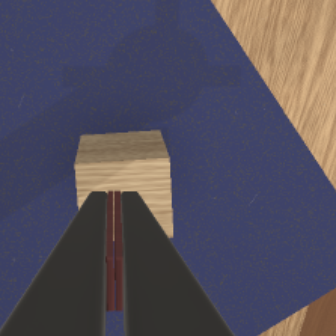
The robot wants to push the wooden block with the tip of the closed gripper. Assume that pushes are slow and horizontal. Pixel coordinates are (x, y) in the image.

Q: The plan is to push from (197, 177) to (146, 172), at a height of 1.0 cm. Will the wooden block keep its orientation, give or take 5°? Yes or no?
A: Yes
